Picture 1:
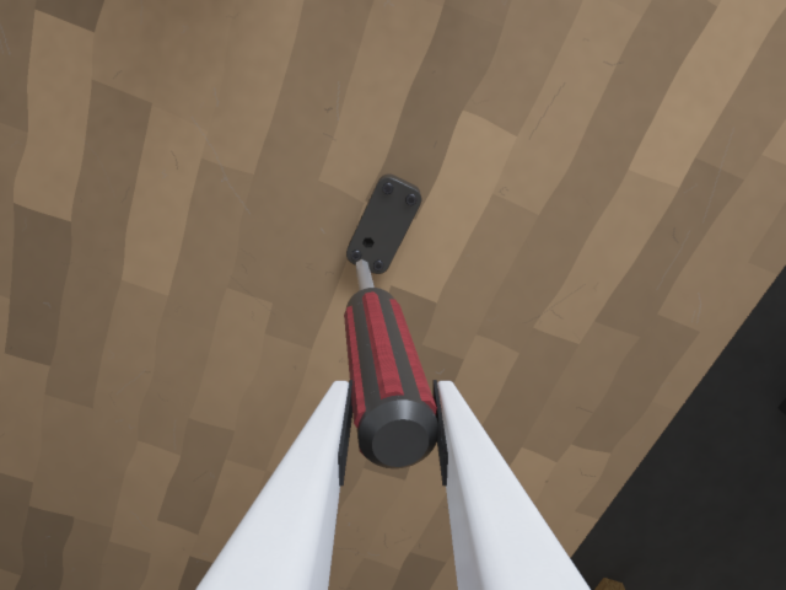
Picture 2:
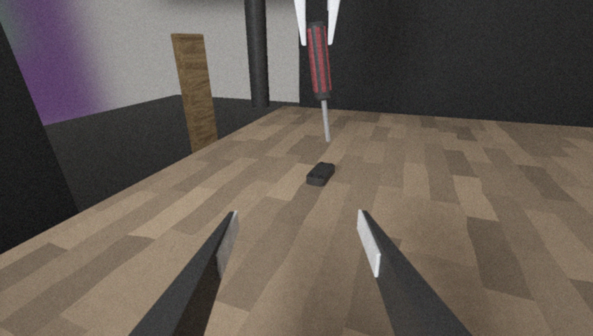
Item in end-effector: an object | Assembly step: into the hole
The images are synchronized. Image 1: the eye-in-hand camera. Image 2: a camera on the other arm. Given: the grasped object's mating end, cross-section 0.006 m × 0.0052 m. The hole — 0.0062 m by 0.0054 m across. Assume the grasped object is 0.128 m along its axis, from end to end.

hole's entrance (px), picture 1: (368, 242)
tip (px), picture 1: (361, 265)
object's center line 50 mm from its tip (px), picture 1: (371, 308)
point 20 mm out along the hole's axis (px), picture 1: (365, 255)
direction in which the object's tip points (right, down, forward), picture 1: [-0.12, -0.36, 0.92]
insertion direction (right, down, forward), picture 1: [0.02, -0.39, 0.92]
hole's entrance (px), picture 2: (326, 167)
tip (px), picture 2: (328, 141)
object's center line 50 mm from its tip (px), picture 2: (323, 99)
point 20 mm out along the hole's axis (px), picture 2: (327, 152)
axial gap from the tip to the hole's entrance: 35.0 mm
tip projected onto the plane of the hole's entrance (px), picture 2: (327, 167)
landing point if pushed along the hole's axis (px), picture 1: (366, 242)
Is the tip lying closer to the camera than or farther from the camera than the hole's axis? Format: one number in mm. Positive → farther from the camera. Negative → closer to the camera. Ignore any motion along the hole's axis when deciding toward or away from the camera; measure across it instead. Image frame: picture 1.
-0.2
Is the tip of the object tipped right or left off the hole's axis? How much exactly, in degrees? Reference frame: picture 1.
left, 8°
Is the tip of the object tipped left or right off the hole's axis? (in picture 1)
left
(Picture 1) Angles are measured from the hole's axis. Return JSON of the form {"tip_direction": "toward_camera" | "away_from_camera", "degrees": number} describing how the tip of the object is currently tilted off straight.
{"tip_direction": "away_from_camera", "degrees": 3}
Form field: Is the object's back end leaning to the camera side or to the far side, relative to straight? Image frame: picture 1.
The back end leans 3° to the camera side.
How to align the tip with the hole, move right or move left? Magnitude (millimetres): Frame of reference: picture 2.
left, 0.8 mm
